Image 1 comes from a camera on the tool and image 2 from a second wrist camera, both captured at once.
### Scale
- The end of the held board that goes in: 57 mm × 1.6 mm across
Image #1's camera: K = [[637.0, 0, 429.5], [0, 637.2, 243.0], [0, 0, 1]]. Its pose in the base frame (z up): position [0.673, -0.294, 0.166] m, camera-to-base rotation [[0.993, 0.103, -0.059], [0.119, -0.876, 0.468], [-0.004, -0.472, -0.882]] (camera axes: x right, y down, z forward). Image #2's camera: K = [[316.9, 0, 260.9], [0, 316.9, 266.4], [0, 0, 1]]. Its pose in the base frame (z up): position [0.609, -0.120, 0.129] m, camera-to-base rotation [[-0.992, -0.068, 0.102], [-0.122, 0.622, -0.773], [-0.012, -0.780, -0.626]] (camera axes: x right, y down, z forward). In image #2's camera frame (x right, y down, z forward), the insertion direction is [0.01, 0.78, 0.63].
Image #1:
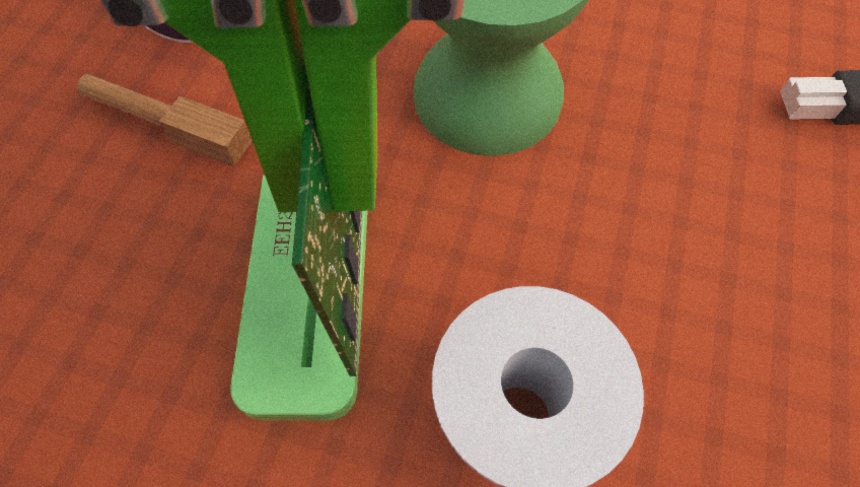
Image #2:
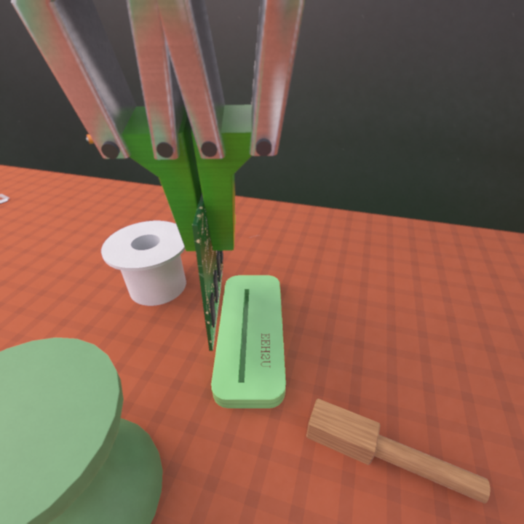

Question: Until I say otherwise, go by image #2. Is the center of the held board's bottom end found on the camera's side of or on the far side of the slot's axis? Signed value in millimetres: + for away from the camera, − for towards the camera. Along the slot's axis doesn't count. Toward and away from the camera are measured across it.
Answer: 8.4
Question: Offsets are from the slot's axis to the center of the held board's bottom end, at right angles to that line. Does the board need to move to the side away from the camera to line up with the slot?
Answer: No
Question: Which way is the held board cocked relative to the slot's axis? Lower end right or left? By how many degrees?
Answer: left, 2 degrees
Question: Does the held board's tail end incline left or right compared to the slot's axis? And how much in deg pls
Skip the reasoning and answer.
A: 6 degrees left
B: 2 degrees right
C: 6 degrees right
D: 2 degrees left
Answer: B
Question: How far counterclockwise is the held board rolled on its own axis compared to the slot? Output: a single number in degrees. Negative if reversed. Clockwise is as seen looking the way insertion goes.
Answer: 1
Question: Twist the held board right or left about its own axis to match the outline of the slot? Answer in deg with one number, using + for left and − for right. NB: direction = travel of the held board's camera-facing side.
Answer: 1
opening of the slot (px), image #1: (316, 265)
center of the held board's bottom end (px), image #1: (357, 267)
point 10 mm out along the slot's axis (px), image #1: (310, 248)
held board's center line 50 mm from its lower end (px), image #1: (320, 151)
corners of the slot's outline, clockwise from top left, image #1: (320, 177), (329, 177), (311, 367), (300, 367)
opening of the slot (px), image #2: (244, 328)
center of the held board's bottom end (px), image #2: (217, 302)
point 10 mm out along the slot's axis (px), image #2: (243, 315)
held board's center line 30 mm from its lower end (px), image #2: (212, 252)
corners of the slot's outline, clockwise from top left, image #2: (244, 288), (249, 288), (244, 382), (237, 382)
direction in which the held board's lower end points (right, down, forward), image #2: [-0.02, 0.78, 0.62]
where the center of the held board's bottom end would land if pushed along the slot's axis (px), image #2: (219, 319)
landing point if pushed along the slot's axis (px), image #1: (361, 286)
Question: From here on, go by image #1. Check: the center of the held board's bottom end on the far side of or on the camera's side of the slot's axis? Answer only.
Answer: camera's side
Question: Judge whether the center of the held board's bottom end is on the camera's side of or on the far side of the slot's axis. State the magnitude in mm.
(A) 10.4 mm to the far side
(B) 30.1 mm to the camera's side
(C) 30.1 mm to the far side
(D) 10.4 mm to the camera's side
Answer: D
